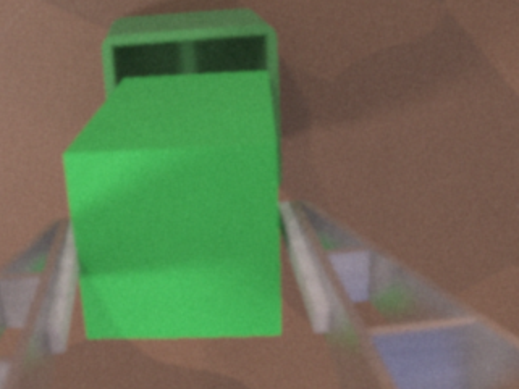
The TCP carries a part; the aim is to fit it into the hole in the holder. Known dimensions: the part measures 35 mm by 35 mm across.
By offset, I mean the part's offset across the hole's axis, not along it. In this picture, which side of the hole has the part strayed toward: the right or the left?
It has strayed toward the right.
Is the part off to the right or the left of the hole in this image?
The right
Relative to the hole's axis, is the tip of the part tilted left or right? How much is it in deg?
7 degrees right
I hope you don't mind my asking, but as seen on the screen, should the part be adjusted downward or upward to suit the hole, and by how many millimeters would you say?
Upward, 6.8 mm
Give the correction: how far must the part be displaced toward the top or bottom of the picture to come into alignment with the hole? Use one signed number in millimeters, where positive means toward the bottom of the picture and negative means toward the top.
-6.8 mm
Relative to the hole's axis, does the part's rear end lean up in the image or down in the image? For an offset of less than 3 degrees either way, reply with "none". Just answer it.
none
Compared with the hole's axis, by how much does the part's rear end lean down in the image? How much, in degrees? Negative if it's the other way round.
0
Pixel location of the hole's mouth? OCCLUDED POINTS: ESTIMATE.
(194, 115)
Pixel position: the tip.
(200, 144)
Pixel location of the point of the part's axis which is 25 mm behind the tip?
(192, 175)
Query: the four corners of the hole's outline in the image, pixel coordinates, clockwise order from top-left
(112, 46), (265, 35), (272, 180), (126, 191)
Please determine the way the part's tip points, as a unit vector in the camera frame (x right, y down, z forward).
[0.10, -0.31, 0.94]
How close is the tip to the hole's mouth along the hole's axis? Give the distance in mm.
Hard to tell when looking along the axis: roughly 0 to 8 mm. A look from the side would settle it.
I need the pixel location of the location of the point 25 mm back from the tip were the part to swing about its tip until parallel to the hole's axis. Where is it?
(206, 175)
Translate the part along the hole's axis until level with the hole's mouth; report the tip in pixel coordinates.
(199, 141)
